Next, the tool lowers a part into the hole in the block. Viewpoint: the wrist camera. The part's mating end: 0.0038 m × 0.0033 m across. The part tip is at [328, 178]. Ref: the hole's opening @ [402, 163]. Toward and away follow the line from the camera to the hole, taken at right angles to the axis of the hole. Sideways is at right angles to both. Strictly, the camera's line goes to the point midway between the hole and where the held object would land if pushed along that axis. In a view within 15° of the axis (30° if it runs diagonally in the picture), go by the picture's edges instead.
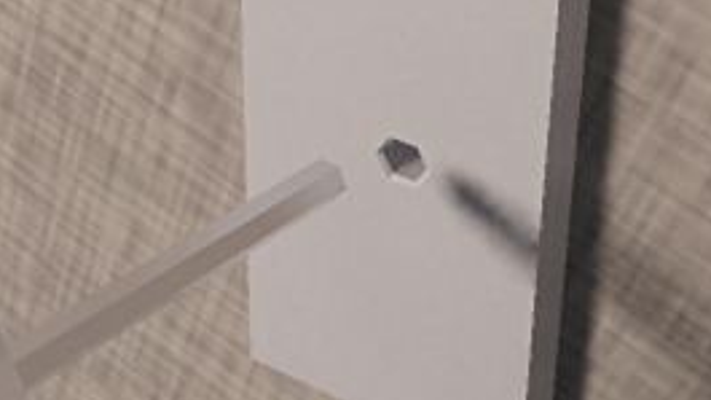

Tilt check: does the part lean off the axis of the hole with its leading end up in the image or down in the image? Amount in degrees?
down, 7°
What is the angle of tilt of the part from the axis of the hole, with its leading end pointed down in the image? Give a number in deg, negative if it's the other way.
7
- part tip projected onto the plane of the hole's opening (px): [398, 113]
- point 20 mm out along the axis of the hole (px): [279, 281]
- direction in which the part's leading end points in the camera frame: [0.63, -0.29, 0.72]
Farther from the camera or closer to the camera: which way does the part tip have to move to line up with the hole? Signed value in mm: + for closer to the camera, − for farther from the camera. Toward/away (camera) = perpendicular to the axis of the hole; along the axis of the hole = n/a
-4
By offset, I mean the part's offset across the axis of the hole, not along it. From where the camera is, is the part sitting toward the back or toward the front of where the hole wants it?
front
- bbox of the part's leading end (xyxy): [310, 158, 346, 198]
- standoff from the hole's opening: 12 mm
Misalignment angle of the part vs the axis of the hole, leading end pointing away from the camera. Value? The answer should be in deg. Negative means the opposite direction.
12
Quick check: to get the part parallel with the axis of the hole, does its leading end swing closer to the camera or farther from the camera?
closer
